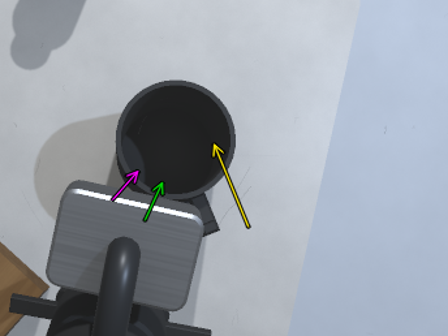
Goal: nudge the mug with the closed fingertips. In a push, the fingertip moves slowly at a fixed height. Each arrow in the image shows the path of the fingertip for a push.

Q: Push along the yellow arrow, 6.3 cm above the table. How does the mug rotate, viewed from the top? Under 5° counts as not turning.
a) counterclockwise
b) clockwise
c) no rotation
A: a
